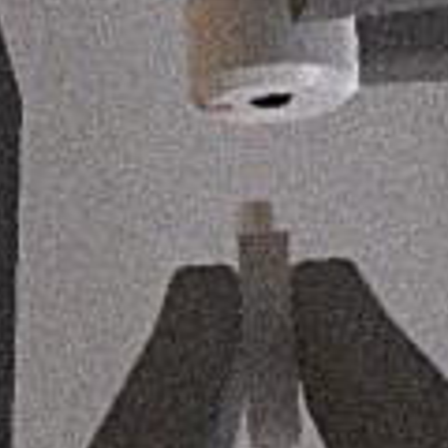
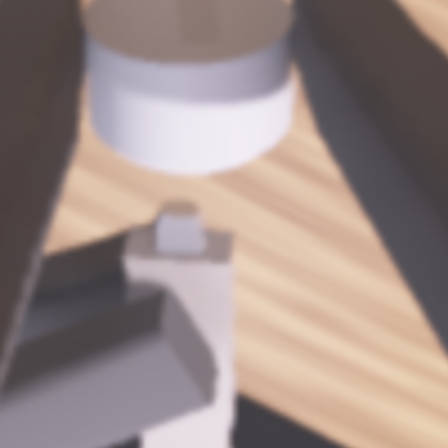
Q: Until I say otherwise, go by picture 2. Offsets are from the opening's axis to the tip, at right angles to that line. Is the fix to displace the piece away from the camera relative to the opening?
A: No
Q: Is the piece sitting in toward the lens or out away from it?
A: out
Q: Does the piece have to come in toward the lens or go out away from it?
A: in
